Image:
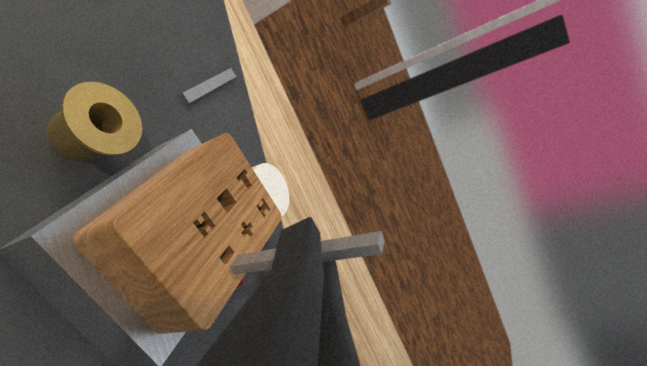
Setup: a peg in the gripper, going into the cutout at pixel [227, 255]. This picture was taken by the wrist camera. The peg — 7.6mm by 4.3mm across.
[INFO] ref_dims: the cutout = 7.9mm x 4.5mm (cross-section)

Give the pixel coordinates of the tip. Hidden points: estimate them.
[236, 264]

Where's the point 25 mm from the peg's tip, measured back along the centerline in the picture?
[288, 256]

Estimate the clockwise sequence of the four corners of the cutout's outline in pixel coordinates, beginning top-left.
[229, 245], [235, 252], [225, 265], [219, 257]

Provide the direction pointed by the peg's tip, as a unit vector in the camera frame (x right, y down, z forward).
[-0.89, 0.21, 0.39]

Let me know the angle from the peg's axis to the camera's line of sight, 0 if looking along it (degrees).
51

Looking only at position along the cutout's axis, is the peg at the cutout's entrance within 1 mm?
No

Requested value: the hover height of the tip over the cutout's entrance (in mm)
9.8

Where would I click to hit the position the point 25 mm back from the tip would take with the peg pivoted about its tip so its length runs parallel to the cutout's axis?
[284, 254]

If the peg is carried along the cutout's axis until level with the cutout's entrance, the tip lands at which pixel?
[219, 268]

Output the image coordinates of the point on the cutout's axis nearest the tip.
[244, 251]

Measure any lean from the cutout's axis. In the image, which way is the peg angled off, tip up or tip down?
Tip up

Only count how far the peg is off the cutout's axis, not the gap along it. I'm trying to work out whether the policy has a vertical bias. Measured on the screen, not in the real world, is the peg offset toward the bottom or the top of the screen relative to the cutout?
Bottom

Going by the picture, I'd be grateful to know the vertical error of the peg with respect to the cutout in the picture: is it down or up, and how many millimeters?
Down, 4.5 mm

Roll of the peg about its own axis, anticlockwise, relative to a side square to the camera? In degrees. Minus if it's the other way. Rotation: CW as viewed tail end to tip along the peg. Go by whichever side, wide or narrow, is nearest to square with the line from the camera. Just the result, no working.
33

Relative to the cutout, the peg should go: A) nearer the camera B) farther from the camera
B

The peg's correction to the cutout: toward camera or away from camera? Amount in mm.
Away from camera, 5.9 mm.

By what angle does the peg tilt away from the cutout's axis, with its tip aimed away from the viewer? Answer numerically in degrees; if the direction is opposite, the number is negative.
-6

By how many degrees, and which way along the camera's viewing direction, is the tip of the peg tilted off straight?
6° toward the camera

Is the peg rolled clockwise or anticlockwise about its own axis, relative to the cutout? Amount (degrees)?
4° clockwise

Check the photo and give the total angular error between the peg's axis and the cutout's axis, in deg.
7
